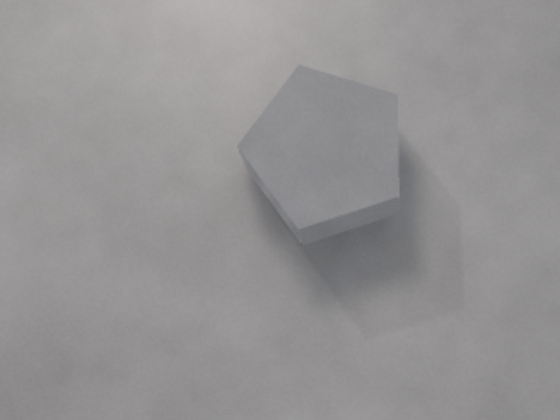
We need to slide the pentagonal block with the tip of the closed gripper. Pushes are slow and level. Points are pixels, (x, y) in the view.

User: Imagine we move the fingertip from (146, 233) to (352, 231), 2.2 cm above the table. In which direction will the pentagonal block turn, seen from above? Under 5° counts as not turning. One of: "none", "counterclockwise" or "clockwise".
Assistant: counterclockwise

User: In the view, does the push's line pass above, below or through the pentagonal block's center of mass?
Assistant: Below it

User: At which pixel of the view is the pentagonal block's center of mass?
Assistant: (326, 157)

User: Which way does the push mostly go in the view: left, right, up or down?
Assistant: right
